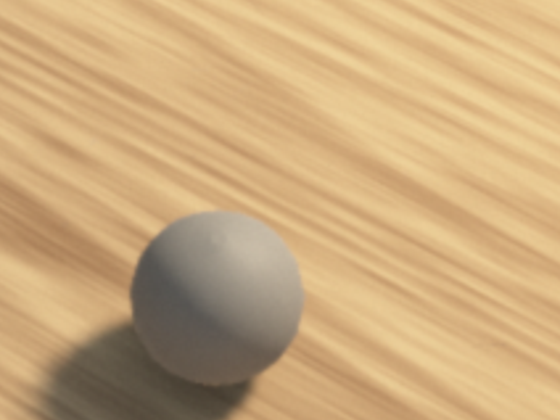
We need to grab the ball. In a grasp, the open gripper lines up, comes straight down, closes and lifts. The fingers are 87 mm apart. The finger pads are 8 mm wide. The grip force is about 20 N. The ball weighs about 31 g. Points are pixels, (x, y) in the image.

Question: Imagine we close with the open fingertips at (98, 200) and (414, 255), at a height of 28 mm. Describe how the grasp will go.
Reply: A finger catches its edge, and pushes it aside.
